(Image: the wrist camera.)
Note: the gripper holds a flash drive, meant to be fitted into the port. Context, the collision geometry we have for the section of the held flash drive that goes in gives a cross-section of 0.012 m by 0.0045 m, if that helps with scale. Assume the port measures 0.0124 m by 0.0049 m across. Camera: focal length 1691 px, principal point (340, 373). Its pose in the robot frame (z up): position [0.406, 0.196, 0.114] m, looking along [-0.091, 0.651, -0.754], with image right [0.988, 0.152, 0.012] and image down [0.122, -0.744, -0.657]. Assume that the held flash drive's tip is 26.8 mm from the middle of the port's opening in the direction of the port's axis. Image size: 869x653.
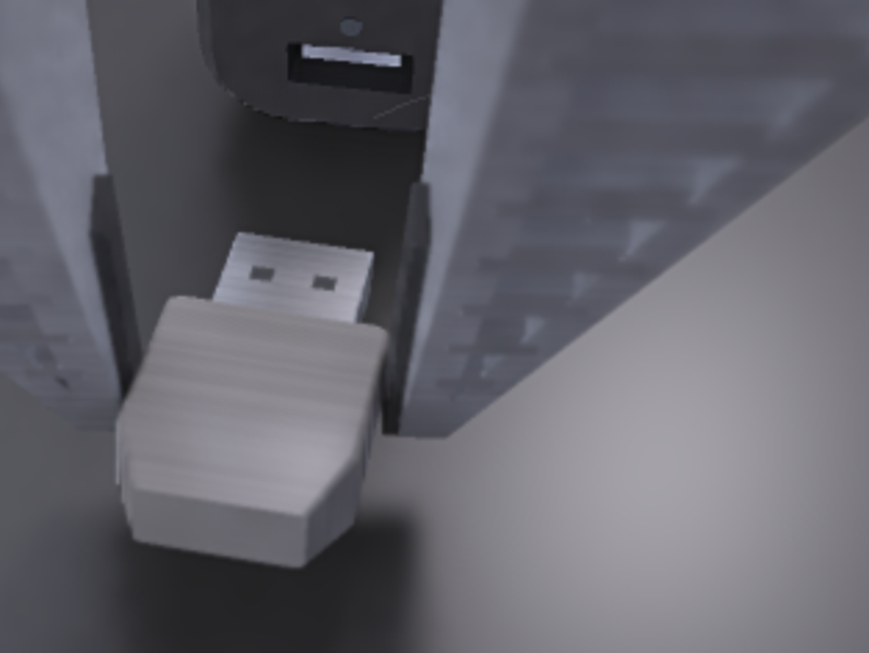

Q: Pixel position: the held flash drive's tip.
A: (304, 261)
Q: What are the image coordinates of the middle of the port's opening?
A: (349, 68)
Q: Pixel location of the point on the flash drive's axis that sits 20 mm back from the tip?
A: (257, 407)
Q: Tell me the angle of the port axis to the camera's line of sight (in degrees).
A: 39.3
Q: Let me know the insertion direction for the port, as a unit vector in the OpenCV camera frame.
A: [0.15, -0.74, 0.65]
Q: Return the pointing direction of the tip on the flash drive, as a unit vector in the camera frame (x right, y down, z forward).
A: [0.17, -0.62, 0.77]
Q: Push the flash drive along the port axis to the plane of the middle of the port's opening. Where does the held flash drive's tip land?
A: (349, 68)
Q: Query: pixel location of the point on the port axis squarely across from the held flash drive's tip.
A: (304, 261)
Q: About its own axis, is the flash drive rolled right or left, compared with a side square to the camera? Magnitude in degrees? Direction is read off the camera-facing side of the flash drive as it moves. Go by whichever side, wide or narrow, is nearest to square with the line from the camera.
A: 11.6 degrees left
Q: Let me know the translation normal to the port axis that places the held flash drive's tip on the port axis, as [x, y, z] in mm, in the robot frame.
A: [0.0, 0.0, 0.0]
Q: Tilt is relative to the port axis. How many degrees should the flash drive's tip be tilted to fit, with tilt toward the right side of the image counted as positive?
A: -2.7°
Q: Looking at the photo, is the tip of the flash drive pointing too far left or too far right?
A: It's pointing too far right.
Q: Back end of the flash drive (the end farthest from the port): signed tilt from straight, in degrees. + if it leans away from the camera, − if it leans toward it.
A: -9.5°
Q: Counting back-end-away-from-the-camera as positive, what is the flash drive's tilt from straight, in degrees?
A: -9.5 degrees
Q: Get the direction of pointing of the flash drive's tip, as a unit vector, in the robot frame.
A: [0.02, 0.99, -0.17]
